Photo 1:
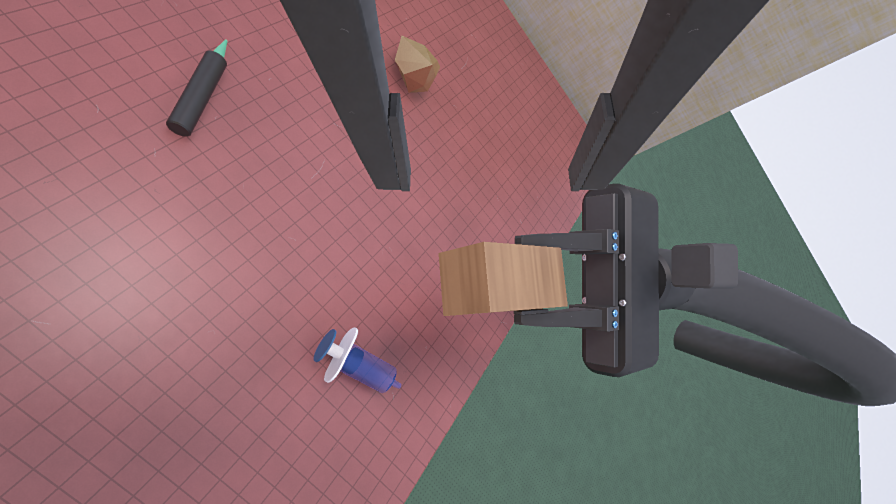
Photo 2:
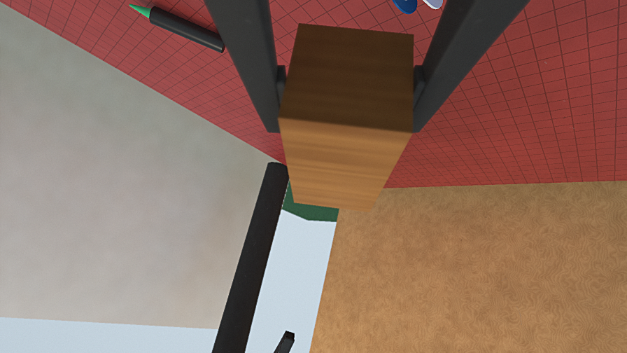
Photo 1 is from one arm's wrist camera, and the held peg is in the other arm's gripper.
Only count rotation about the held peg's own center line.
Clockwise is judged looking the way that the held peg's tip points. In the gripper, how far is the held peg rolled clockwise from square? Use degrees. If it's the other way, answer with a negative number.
7.8
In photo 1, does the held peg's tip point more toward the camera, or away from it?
toward
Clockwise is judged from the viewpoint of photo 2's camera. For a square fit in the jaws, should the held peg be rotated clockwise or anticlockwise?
anticlockwise
